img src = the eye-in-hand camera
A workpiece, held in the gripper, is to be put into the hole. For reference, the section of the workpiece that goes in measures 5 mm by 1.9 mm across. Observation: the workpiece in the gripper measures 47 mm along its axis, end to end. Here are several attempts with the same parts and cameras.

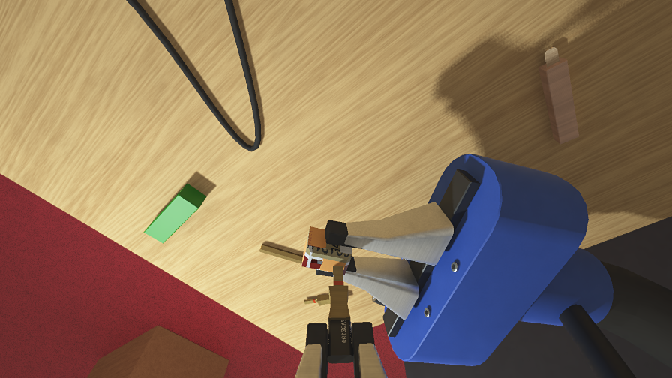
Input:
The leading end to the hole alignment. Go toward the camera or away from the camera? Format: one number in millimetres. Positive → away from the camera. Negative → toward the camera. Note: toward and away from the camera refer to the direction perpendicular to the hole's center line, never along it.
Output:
-3
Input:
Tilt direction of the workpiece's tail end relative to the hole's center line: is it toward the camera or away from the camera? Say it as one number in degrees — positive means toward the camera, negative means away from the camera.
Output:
0
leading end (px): (338, 267)
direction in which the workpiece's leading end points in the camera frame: [-0.01, -0.46, 0.89]

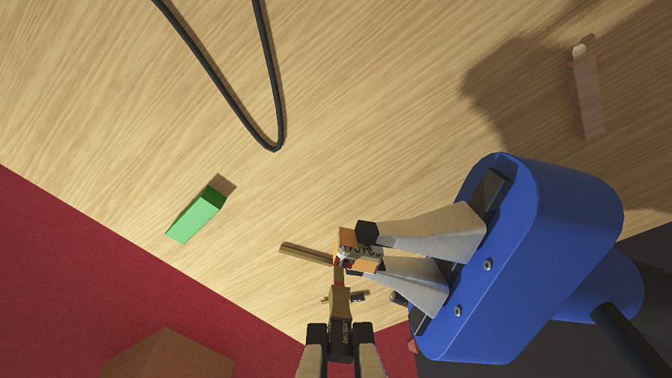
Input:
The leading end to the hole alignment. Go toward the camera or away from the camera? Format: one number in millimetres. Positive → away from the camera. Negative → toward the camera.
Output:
-4
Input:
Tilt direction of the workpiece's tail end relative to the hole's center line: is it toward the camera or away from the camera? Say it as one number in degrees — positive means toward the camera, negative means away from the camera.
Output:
0
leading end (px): (338, 267)
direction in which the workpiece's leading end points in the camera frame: [-0.01, -0.46, 0.89]

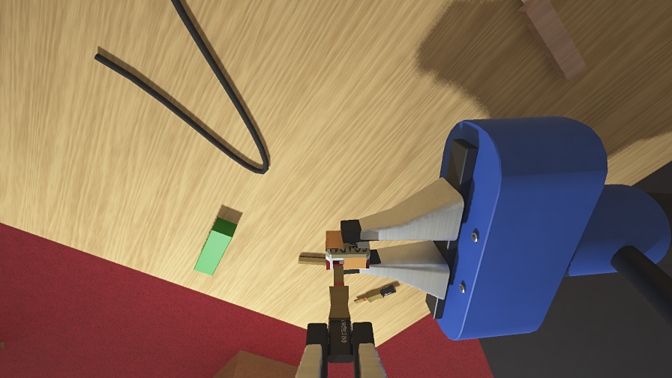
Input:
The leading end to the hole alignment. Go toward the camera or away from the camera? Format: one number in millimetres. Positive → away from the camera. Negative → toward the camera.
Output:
0
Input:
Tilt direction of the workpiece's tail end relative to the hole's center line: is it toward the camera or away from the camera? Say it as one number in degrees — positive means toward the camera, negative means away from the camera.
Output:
0
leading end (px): (338, 267)
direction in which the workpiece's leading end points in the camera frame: [-0.01, -0.46, 0.89]

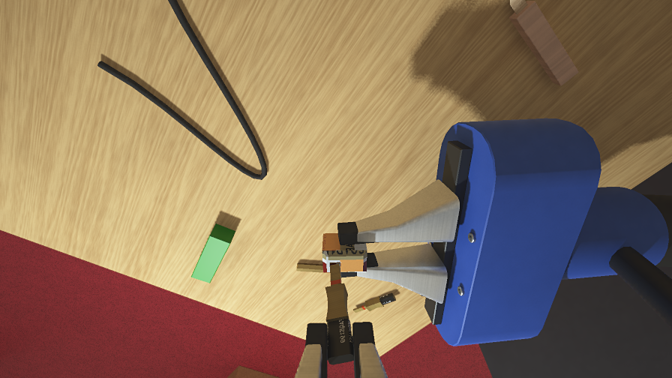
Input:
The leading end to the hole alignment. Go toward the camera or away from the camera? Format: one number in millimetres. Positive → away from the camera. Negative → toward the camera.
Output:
+2
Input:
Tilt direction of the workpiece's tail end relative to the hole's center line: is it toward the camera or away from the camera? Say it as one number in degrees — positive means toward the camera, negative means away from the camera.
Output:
-5
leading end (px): (335, 265)
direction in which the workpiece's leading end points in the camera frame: [-0.05, -0.49, 0.87]

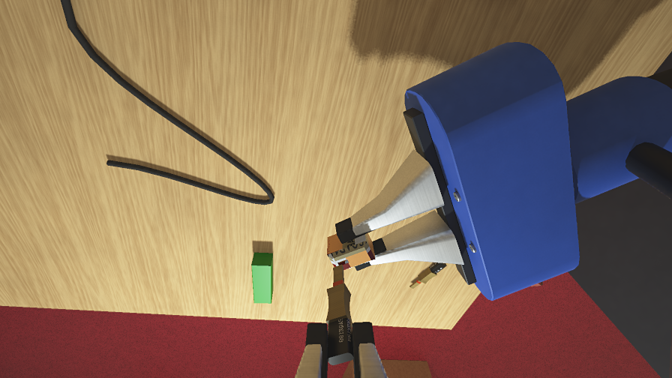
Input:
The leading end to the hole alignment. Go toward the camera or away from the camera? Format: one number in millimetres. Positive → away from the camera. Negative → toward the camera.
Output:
+7
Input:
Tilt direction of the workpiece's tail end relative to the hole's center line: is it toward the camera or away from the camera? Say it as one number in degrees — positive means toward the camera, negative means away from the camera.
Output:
-1
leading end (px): (338, 267)
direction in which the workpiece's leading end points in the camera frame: [-0.01, -0.47, 0.88]

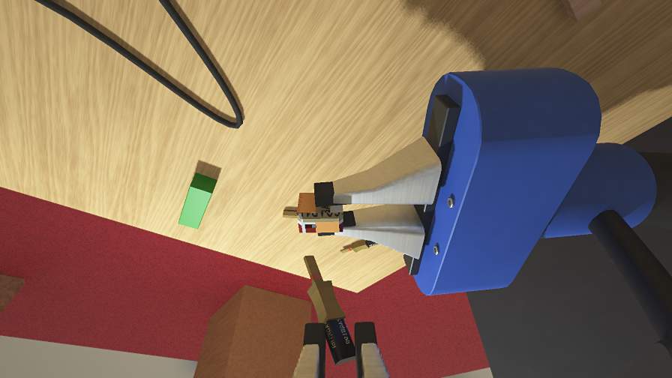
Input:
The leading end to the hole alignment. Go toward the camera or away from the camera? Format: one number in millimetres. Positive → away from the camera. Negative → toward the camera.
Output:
-5
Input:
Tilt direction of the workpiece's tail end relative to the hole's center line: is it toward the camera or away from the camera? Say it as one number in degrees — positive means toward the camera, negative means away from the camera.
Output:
-5
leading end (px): (308, 256)
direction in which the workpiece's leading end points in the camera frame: [-0.37, -0.66, 0.65]

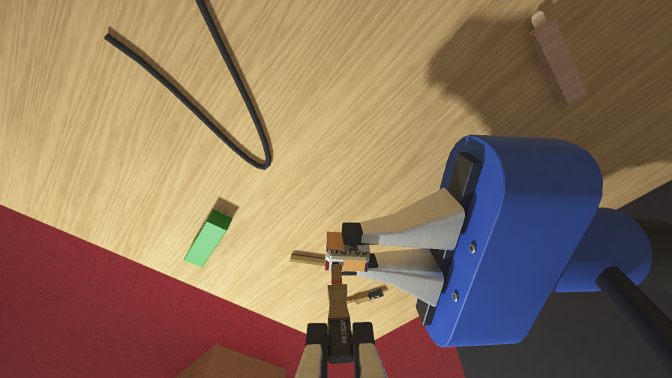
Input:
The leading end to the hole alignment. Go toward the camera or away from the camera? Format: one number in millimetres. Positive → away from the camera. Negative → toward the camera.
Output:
+4
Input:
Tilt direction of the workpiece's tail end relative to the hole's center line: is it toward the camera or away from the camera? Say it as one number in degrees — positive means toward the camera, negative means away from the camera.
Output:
-3
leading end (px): (335, 265)
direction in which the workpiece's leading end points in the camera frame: [-0.04, -0.50, 0.87]
